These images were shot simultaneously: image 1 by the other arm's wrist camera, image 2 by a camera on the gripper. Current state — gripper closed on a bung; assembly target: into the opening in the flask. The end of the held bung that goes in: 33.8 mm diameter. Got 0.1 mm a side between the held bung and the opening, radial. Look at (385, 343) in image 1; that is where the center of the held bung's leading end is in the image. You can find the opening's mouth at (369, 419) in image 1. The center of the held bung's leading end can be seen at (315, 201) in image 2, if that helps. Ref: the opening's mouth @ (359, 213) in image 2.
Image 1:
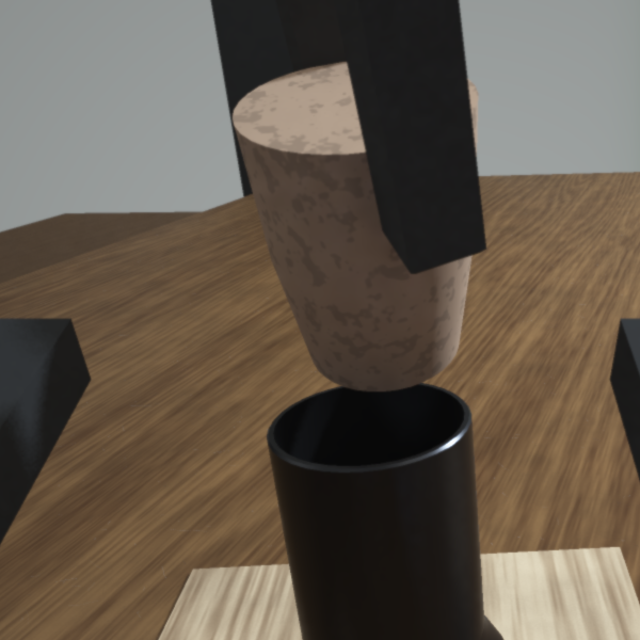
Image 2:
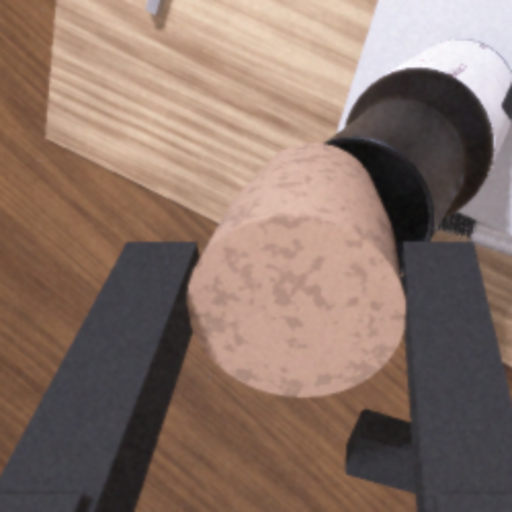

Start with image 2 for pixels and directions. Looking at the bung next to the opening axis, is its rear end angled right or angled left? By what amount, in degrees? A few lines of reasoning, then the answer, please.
Leading end at (315, 201)
30 mm back along its center line: (304, 270)
If it were straight, that would be at (257, 254)
The difference has a component of 43.8 px right
At about 5.1 px/mm, that's 43.8 / 5.1 = 8.6 mm
Its rear end leans asin(8.6 / 30) = 17° that way, so its leading end points left
So: right, 17 degrees
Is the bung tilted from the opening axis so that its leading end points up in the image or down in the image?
up
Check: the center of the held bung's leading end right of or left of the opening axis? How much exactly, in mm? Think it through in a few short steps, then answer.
Leading end at (315, 201), opening at (359, 213)
Gap along the axis ≈ 11.3 mm
Pushed straight in, it lands at (332, 186)
Its miss has a component of 26.5 px left
Scale that way ≈ 4.01 px/mm
Offset = 26.5 / 4.01 = 6.6 mm
So: left, 6.6 mm
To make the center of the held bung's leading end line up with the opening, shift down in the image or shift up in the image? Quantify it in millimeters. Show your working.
Leading end at (315, 201), opening at (359, 213)
Gap along the axis ≈ 11.3 mm
Pushed straight in, it lands at (332, 186)
Its miss has a component of 24.3 px up in the image
Scale that way ≈ 4.01 px/mm
Offset = 24.3 / 4.01 = 6.1 mm
So: down, 6.1 mm
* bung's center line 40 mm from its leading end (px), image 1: (359, 130)
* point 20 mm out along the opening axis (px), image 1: (356, 312)
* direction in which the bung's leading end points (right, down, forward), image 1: [0.06, 0.76, 0.65]
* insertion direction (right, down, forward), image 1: [0.08, 0.92, 0.39]
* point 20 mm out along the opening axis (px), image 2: (331, 245)
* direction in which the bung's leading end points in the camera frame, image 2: [0.00, -0.55, 0.84]
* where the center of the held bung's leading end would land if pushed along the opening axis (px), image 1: (391, 399)
